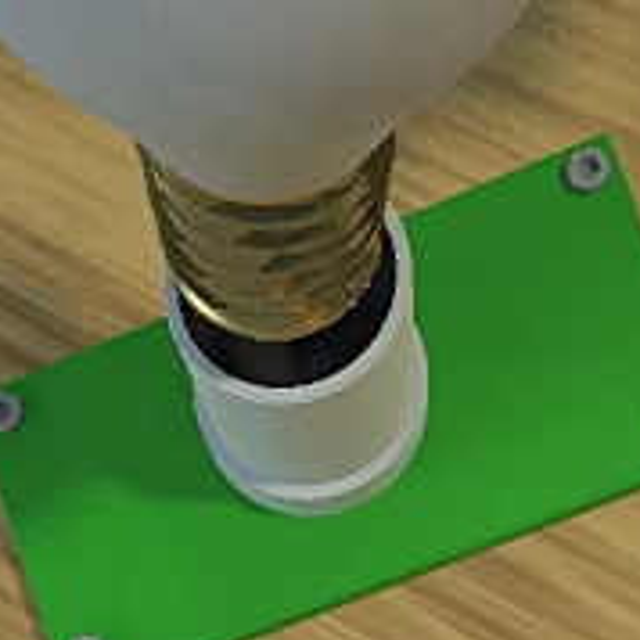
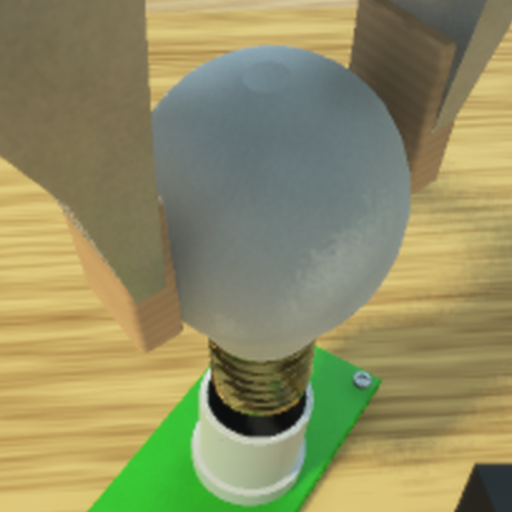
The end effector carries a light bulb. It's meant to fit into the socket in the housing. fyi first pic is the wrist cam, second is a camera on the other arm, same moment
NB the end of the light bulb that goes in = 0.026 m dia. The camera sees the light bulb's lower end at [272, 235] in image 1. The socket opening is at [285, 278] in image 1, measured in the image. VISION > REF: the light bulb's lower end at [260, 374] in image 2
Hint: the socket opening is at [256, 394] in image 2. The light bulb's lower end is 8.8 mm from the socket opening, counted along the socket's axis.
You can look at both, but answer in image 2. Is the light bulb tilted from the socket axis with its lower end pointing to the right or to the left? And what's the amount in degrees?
right, 4.1°
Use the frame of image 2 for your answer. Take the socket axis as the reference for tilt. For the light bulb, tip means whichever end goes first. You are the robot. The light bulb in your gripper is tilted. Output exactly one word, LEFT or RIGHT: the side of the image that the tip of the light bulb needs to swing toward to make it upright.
LEFT
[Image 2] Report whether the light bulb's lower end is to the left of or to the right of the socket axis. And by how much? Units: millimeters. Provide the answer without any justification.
0 mm
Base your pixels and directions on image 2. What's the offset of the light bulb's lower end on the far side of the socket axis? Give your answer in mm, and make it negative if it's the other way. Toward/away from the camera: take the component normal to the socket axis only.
0
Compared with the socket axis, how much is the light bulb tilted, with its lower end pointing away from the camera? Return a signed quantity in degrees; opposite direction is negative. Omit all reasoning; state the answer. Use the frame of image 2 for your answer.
4.5
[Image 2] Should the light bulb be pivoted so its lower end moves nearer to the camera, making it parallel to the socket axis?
yes
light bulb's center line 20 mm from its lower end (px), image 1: [265, 107]
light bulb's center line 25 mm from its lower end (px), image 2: [262, 315]
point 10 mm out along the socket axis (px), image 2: [260, 372]
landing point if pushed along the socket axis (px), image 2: [257, 393]
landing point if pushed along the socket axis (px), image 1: [282, 279]
